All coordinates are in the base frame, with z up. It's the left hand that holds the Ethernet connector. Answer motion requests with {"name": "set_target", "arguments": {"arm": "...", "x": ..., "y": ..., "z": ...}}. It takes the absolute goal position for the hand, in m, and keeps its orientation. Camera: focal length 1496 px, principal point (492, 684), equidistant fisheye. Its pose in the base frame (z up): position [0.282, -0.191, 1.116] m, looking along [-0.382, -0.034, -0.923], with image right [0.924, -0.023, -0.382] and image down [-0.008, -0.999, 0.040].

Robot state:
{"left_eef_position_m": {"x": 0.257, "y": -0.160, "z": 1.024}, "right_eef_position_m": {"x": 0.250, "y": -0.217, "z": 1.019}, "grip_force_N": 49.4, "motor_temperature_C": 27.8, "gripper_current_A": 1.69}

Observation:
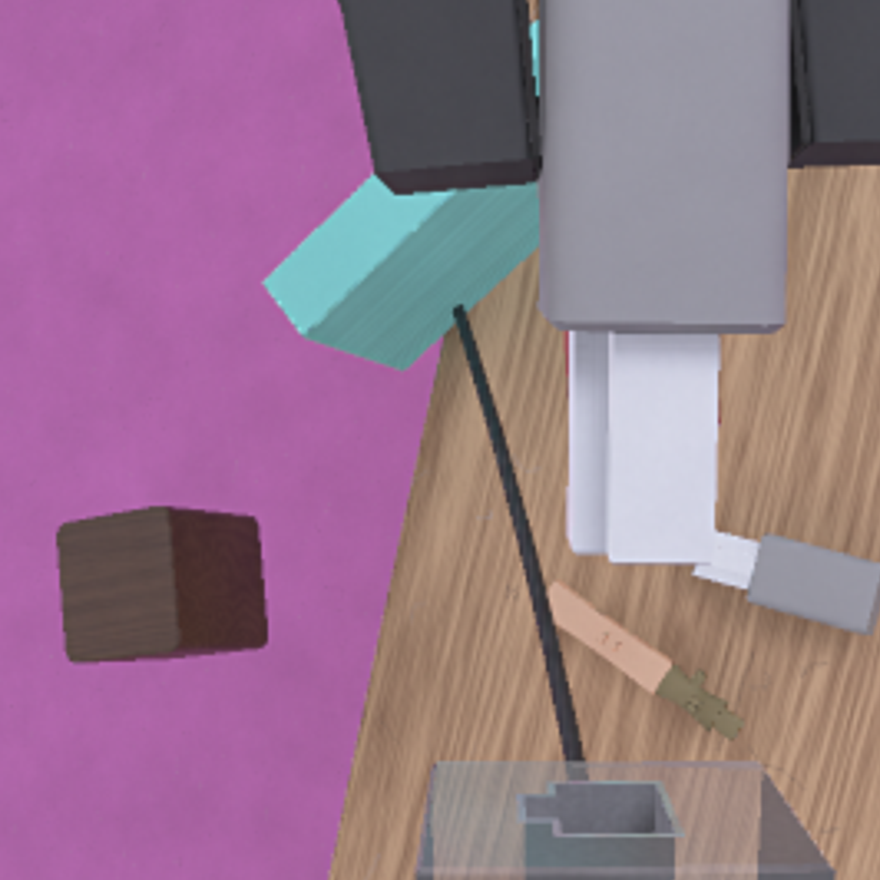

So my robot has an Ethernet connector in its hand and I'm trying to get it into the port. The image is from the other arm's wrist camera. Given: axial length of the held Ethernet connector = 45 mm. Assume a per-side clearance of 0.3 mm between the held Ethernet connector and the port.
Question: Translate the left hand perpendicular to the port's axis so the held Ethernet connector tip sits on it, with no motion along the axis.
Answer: {"name": "set_target", "arguments": {"arm": "left", "x": 0.256, "y": -0.160, "z": 1.028}}
